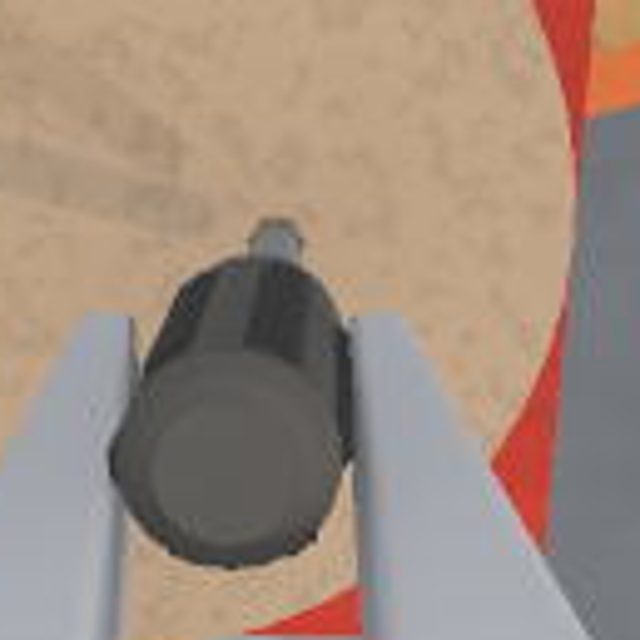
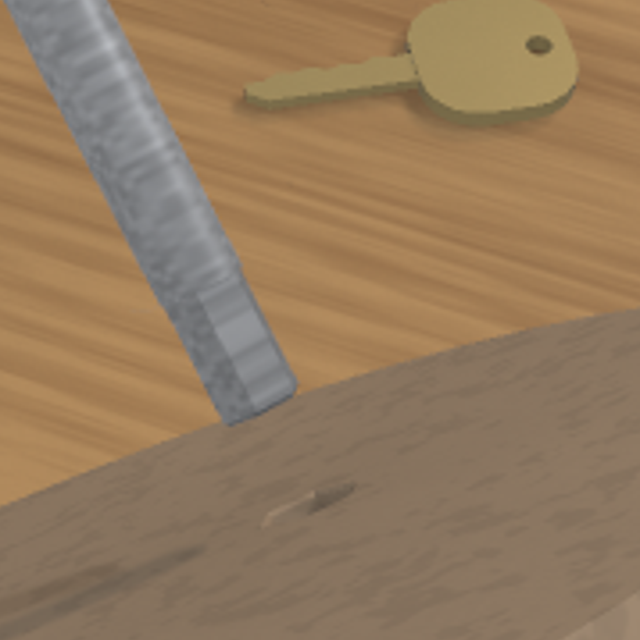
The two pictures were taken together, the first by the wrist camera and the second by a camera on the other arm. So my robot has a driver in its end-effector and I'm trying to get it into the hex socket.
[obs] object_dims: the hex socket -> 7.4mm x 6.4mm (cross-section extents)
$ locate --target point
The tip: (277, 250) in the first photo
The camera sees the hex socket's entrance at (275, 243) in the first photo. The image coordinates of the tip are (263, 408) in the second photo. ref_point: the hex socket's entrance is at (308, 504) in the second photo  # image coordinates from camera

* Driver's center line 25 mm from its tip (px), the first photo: (267, 290)
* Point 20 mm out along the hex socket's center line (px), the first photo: (278, 283)
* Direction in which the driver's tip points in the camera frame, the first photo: [0.06, -0.24, 0.97]
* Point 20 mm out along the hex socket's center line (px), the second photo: (203, 252)
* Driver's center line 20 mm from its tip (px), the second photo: (138, 163)
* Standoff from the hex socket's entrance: 7.6 mm
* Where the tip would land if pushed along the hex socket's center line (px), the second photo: (303, 503)
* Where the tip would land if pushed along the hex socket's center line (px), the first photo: (275, 236)
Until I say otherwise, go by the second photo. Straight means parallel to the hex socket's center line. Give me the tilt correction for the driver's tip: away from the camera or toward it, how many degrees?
Away from the camera, 2°
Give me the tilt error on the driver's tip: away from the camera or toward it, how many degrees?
Toward the camera, 2°
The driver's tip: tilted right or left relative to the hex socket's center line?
Right
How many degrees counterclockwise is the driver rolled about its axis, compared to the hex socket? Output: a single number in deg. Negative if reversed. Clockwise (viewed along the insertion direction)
2
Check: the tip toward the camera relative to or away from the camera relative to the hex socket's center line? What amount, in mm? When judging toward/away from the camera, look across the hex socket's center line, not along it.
0.9 mm away
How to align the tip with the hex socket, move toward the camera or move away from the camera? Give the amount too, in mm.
0.9 mm toward
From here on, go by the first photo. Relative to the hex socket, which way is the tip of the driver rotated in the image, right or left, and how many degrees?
Right, 3 degrees
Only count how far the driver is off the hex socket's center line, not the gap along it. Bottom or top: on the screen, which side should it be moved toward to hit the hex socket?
bottom
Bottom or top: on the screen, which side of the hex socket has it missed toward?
top
